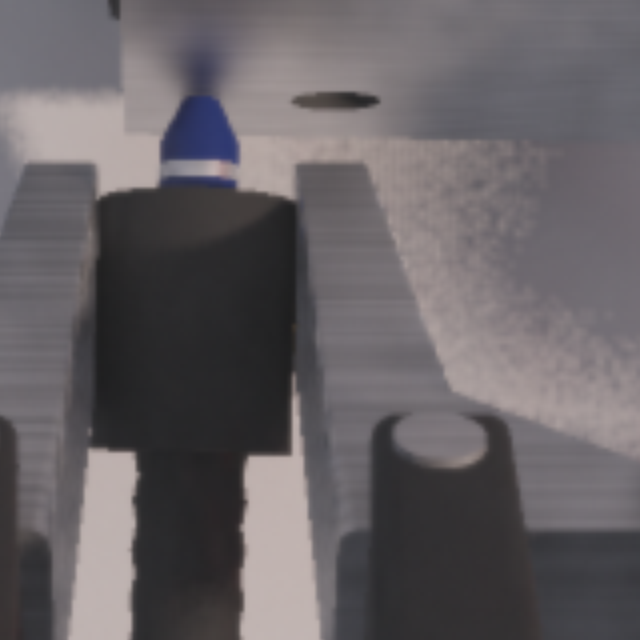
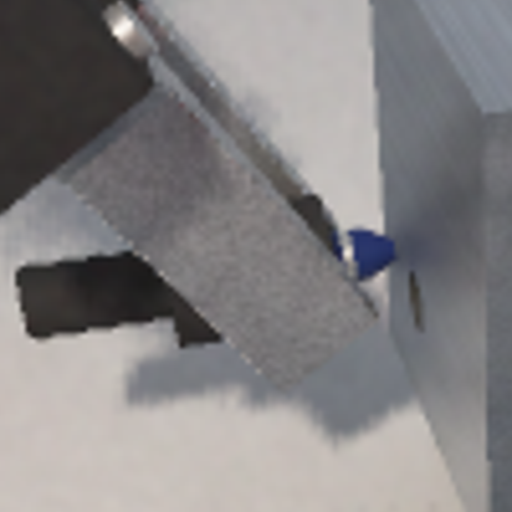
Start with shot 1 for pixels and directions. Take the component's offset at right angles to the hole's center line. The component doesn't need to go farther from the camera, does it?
Yes, it does.
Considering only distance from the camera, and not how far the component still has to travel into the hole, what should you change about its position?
Move it farther from the camera
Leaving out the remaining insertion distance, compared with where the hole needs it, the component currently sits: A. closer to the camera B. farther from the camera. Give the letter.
A
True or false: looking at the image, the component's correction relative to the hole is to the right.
True
